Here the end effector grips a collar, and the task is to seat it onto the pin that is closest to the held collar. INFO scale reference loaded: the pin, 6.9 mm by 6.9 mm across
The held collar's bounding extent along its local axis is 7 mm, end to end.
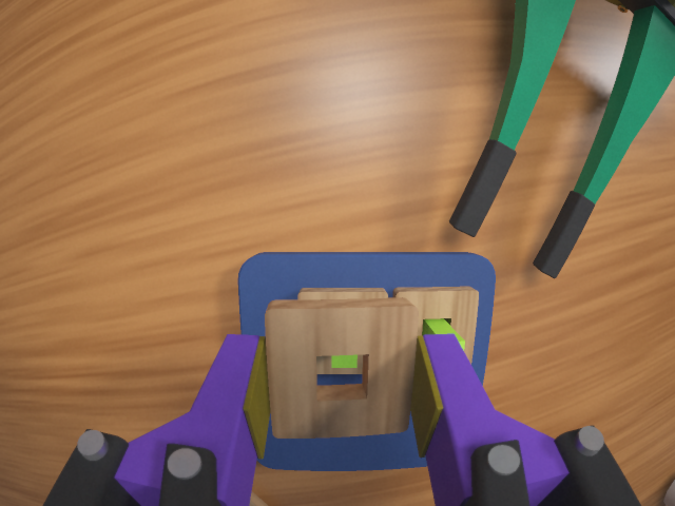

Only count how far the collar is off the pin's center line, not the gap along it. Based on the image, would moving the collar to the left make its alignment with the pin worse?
Yes

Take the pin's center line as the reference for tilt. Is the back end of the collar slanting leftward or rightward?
It slants rightward.

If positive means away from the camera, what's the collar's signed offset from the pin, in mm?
-8.2 mm
